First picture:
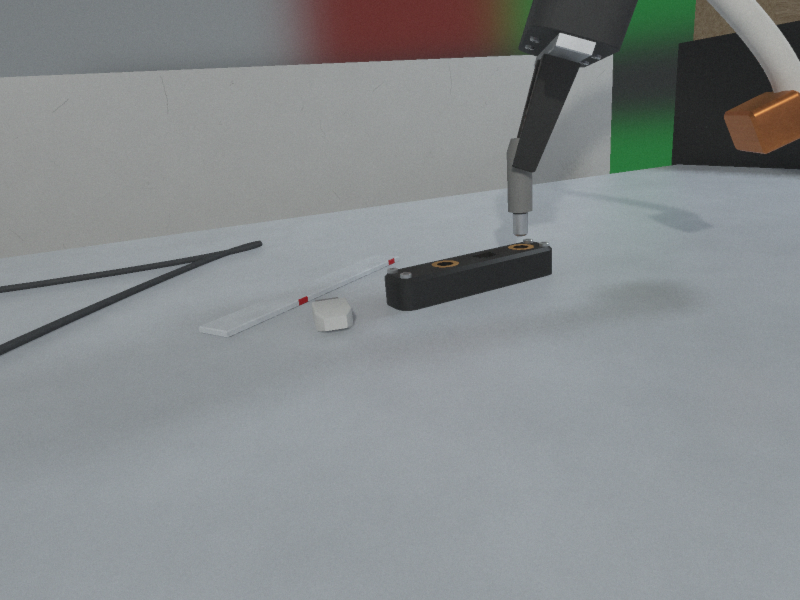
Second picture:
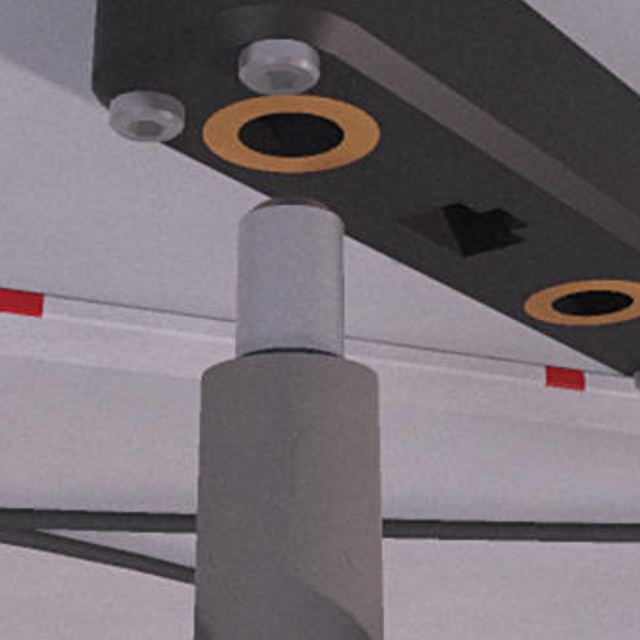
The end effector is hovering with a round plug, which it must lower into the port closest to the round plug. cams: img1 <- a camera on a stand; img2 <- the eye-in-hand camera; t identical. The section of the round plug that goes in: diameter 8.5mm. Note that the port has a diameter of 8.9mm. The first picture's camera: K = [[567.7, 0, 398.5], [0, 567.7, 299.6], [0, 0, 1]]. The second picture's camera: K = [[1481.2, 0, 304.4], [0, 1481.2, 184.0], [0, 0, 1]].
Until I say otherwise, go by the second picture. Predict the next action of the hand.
It's lined up and straight, so guide it straight in.

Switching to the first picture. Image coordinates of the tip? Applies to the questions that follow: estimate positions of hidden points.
(520,235)

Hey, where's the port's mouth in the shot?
(520,246)

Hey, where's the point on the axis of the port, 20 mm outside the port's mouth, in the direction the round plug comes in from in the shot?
(520,212)

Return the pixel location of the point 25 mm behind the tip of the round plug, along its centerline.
(519,191)

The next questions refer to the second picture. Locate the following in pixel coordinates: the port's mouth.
(291,135)

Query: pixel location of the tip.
(290,211)

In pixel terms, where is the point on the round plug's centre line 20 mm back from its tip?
(289,457)

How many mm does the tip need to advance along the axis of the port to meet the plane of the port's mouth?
7 mm

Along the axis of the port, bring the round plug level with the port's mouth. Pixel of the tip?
(291,135)

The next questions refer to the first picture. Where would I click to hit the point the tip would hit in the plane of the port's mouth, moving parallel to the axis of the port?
(520,246)
